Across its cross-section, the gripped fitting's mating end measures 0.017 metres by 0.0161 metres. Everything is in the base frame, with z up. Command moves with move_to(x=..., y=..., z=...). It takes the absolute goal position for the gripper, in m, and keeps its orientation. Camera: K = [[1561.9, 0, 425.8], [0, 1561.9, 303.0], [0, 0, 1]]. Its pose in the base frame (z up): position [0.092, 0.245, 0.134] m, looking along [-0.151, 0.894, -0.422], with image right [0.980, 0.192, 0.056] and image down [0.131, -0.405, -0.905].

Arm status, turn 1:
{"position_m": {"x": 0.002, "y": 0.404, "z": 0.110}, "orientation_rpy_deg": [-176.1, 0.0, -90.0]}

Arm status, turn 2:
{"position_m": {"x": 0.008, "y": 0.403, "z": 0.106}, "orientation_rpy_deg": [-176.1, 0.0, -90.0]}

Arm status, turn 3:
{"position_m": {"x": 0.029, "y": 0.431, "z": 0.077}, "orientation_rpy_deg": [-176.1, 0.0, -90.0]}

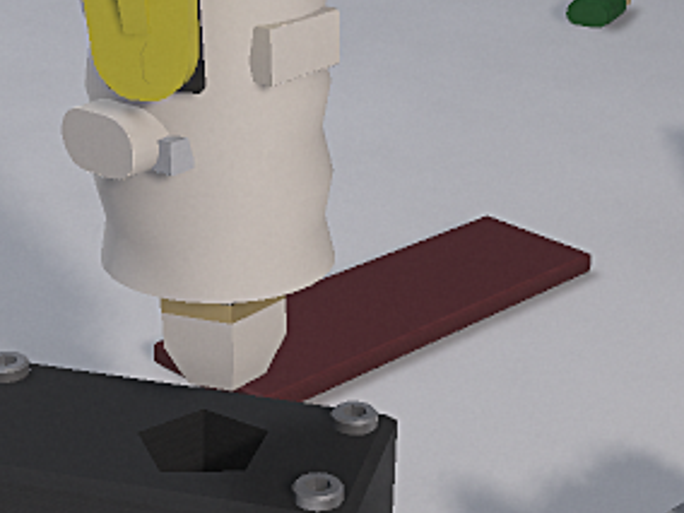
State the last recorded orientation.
[-176.1, 0.0, -90.0]

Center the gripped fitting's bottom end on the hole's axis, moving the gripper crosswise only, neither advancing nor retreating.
move_to(x=0.026, y=0.430, z=0.077)
